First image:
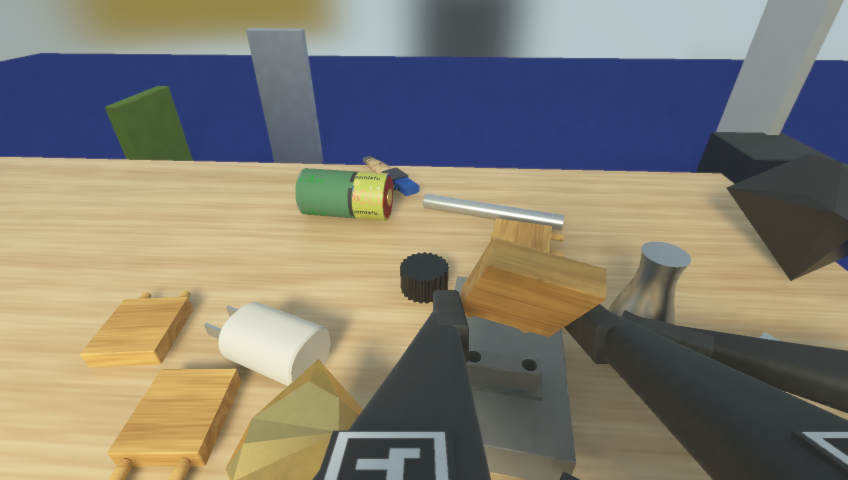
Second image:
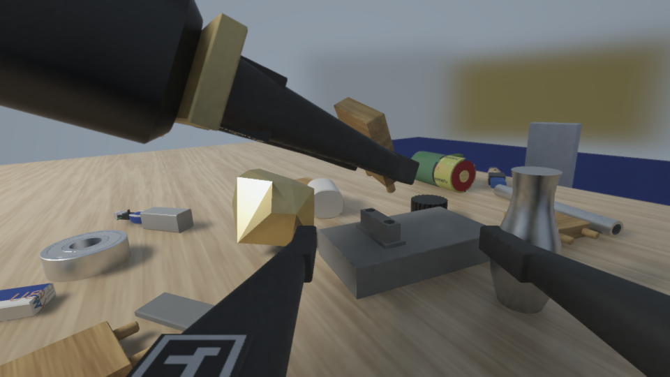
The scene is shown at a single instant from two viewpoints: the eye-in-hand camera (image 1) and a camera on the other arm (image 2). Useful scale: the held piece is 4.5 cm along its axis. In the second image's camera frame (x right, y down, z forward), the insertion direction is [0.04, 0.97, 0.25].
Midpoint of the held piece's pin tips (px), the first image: (496,319)
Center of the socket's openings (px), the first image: (501,360)
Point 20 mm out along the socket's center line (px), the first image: (507,321)
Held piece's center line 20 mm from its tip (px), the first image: (516,300)
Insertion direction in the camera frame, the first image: [0.00, 0.84, 0.55]
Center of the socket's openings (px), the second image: (379,215)
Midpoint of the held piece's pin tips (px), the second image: (380,182)
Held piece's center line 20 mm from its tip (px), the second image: (370,152)
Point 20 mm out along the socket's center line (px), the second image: (379,179)
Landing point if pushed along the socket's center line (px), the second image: (380,213)
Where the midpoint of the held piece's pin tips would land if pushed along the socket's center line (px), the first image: (492,353)

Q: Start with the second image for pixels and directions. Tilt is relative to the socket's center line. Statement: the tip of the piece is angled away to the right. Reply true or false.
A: true

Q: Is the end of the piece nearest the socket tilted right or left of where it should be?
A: right

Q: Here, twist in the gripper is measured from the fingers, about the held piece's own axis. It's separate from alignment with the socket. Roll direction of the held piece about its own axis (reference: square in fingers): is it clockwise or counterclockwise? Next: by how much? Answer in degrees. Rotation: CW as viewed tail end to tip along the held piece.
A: 13.5° clockwise

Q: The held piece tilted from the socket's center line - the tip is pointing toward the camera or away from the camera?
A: Away

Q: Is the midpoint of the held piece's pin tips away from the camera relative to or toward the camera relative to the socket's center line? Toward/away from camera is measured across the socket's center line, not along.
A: Away

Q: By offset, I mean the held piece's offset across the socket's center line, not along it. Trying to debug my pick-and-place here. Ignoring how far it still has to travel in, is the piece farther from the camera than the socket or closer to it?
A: Farther

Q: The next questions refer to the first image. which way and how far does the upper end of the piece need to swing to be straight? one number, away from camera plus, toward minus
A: +25.2°

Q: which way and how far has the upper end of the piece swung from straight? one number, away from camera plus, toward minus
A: -25.2°

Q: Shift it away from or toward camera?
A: Toward
